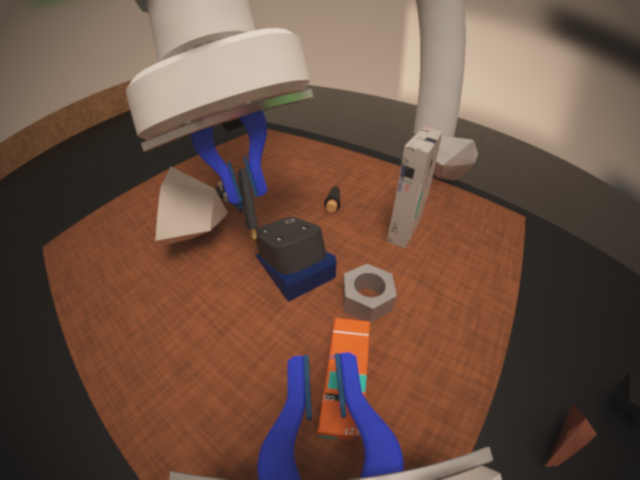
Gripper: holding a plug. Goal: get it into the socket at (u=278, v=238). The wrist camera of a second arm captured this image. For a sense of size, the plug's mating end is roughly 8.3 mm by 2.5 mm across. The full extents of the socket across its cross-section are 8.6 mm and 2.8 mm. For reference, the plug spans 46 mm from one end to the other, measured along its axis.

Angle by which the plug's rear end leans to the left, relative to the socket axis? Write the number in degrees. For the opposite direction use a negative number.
-5.8

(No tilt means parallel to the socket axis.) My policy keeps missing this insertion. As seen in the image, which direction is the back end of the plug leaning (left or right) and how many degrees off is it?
Right, 5.8 degrees

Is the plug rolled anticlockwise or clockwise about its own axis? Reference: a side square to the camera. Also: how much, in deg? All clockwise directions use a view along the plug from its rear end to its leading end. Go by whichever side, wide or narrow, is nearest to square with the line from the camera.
Hard to tell from this view: probably between 15.0° clockwise and 23.0° anticlockwise. I'd look again from closer, or from another side.

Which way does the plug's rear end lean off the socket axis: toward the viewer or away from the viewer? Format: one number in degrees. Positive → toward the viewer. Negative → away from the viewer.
-9.3

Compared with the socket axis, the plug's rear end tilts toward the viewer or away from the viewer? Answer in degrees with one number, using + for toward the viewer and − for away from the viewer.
-9.3

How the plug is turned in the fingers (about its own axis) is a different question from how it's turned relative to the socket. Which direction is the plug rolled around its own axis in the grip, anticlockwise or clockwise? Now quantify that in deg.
Unclear from this view: probably between 0.0° and 38.0° anticlockwise. I'd look again from closer, or from another side.

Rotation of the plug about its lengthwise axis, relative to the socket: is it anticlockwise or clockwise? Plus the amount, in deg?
Unclear from this view: probably between 26.0° clockwise and 12.0° anticlockwise. A closer look or another angle would help.

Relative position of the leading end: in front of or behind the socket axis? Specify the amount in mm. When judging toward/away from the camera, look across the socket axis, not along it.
Behind, 4.9 mm
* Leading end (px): [254, 238]
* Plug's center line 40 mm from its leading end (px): [243, 178]
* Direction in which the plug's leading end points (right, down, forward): [0.14, 0.97, 0.21]
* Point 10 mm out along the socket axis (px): [274, 223]
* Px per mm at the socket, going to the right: 1.5
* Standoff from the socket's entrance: 3.1 mm
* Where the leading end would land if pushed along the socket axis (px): [255, 242]
